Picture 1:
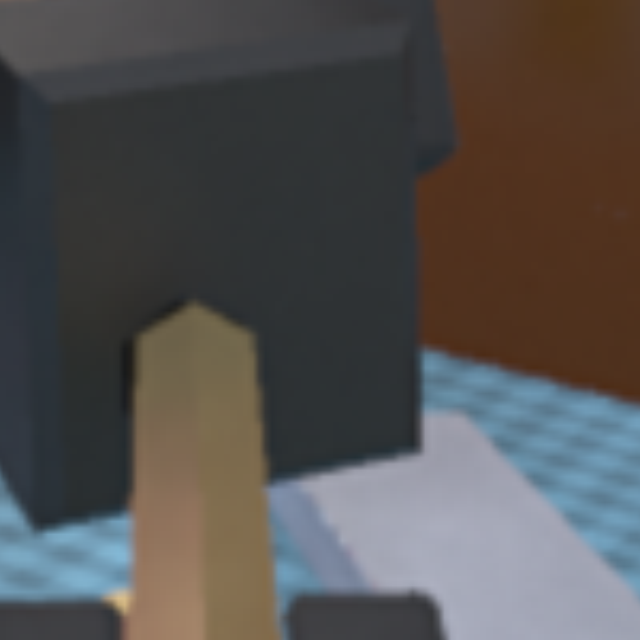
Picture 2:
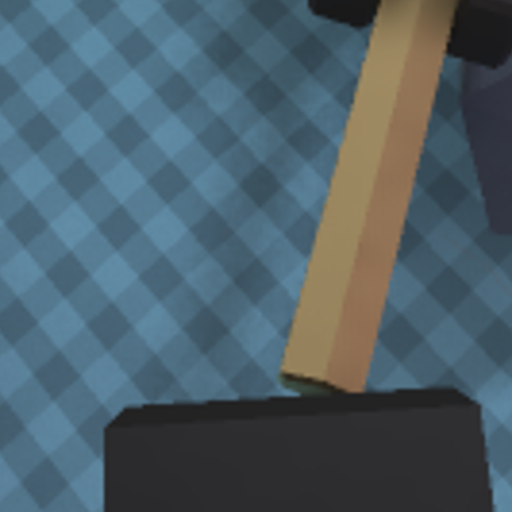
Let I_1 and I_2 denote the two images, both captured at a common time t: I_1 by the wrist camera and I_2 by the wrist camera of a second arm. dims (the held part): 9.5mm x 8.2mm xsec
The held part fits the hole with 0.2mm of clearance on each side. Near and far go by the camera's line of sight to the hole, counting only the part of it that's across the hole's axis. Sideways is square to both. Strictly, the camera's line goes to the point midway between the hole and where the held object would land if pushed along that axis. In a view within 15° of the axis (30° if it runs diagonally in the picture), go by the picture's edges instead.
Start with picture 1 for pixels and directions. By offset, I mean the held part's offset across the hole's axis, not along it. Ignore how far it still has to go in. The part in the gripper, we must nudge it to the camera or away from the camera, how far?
Away from the camera, 1.2 mm.
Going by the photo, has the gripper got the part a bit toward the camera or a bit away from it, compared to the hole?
A bit toward the camera, 1.2 mm.
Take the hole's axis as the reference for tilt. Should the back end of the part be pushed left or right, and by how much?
Right, 16°
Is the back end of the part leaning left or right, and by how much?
Left, 16°
